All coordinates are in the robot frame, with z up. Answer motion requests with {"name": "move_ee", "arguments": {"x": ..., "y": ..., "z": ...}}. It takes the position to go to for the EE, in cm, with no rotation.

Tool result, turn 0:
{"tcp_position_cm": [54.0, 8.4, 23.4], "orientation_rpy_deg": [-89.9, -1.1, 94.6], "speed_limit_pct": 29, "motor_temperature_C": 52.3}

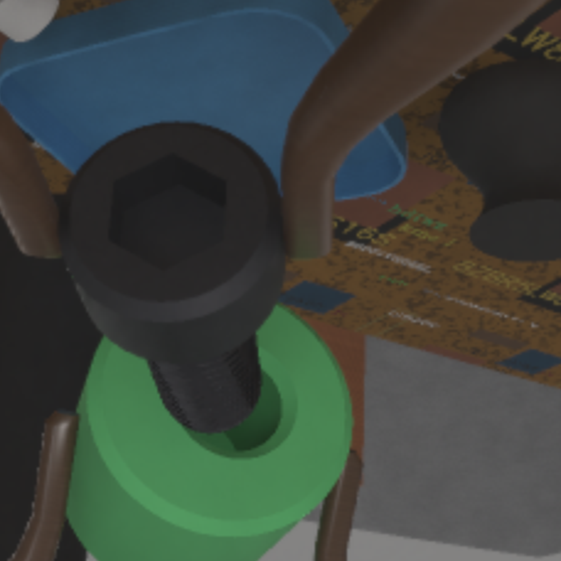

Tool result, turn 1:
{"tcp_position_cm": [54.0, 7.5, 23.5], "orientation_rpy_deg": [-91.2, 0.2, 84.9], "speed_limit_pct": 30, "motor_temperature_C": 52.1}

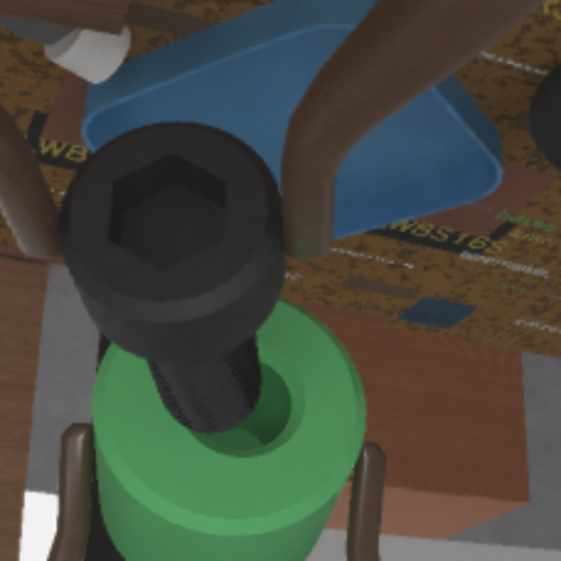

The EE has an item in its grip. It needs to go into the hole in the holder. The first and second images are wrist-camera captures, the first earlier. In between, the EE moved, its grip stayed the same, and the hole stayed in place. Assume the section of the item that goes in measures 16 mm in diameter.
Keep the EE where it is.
{"name": "move_ee", "arguments": {"x": 54.0, "y": 7.5, "z": 23.5}}
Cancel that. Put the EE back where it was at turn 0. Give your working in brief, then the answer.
Now at [54.0, 7.5, 23.5]
Move by [0.0, 0.9, -0.1]
x: 54.0 + 0.0 = 54.0
y: 7.5 + 0.9 = 8.4
z: 23.5 - 0.1 = 23.4
=> {"name": "move_ee", "arguments": {"x": 54.0, "y": 8.4, "z": 23.4}}
